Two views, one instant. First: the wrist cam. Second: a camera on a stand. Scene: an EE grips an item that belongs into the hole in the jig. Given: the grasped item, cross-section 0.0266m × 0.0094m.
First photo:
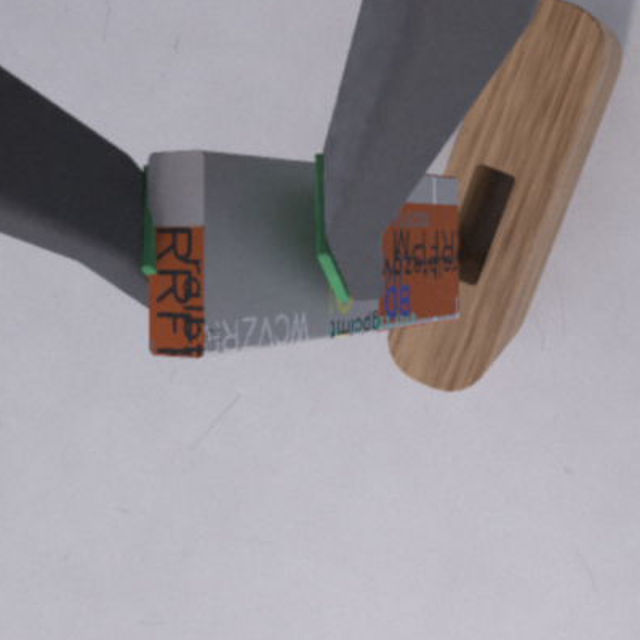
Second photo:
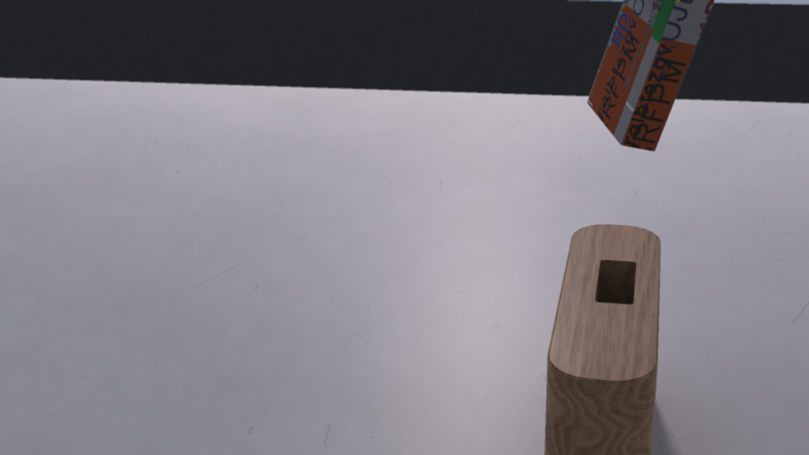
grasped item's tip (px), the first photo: (436, 248)
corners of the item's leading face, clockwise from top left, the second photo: (585, 101), (618, 107), (656, 152), (620, 145)
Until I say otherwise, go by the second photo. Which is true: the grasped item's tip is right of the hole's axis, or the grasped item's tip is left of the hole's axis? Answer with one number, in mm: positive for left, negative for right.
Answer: 1.1
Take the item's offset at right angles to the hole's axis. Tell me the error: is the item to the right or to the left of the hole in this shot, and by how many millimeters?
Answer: To the left, 1.1 millimeters
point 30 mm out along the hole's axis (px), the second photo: (621, 172)
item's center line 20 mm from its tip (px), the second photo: (648, 50)
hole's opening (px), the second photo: (616, 281)
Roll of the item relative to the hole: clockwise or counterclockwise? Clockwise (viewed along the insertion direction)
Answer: counterclockwise
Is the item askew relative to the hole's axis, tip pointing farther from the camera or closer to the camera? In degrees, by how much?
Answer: 1 degree farther
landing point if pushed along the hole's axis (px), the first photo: (482, 222)
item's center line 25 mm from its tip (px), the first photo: (361, 250)
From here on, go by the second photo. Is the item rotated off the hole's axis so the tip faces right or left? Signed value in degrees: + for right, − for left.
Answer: -17
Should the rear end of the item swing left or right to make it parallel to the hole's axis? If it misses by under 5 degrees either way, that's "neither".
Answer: left
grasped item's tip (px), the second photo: (619, 125)
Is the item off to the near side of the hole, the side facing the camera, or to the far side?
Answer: near
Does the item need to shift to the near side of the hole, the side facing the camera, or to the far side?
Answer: far
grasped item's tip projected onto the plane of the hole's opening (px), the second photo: (611, 282)
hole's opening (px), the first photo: (476, 225)
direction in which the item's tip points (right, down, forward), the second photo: [-0.26, 0.86, 0.43]
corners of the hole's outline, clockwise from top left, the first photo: (477, 161), (517, 177), (476, 287), (437, 271)
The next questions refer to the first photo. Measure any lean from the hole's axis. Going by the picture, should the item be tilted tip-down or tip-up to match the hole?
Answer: tip-up
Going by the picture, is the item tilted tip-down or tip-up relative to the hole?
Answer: tip-down
